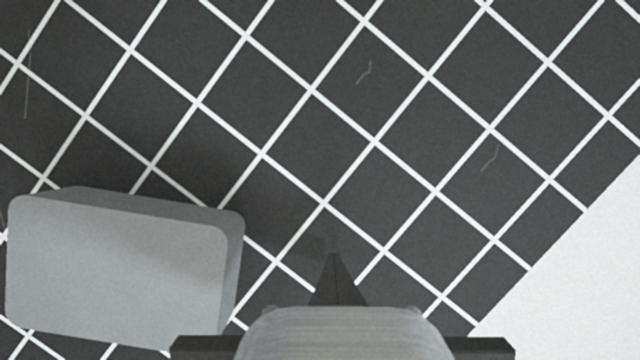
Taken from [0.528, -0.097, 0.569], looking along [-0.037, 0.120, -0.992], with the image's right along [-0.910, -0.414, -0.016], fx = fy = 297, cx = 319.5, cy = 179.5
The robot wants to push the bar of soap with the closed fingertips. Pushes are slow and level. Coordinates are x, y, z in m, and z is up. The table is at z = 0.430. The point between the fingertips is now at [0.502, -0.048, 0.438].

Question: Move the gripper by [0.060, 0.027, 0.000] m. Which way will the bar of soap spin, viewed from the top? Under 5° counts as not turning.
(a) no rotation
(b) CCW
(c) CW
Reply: a

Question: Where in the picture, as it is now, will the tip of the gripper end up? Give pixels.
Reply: [192, 260]

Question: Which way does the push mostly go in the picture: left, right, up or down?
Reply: left

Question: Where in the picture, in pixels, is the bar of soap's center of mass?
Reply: [134, 265]

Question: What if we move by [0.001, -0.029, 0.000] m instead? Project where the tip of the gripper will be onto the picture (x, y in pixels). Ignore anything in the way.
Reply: [359, 205]
